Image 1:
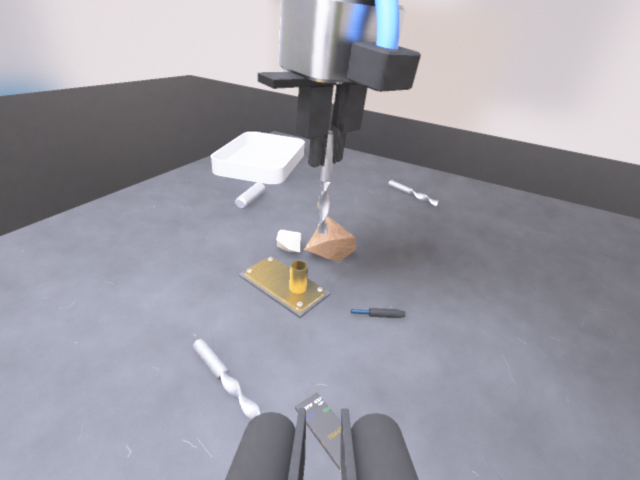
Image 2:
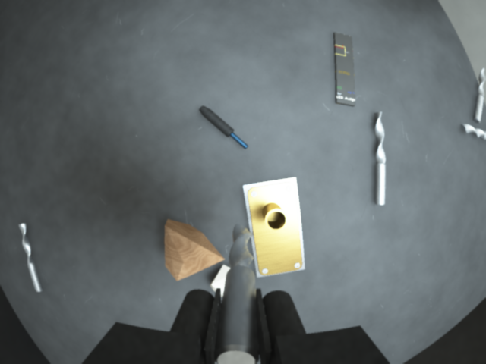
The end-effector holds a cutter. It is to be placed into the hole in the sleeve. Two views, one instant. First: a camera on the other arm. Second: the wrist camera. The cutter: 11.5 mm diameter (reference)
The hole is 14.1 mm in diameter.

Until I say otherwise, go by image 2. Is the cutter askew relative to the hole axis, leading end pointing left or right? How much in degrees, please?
1° right

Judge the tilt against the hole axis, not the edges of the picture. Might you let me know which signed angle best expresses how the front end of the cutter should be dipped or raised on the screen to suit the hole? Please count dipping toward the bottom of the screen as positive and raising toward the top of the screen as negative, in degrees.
+4°

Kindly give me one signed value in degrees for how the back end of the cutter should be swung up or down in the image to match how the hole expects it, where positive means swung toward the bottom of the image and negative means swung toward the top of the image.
-4°

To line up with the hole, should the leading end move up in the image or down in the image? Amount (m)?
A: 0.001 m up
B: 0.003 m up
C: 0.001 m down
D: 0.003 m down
C
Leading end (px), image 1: [321, 232]
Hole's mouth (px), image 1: [299, 265]
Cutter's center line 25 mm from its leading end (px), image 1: [323, 208]
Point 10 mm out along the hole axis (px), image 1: [299, 257]
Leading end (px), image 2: [242, 230]
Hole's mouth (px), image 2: [276, 220]
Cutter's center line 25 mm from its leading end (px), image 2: [241, 248]
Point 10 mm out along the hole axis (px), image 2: [278, 223]
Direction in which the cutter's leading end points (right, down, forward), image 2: [0.02, -0.16, 0.99]
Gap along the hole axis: 0.029 m
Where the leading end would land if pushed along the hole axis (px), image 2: [242, 219]
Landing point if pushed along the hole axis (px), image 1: [319, 257]

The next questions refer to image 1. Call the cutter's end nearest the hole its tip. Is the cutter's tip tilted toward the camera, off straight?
Yes.

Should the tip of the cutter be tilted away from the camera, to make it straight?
Yes
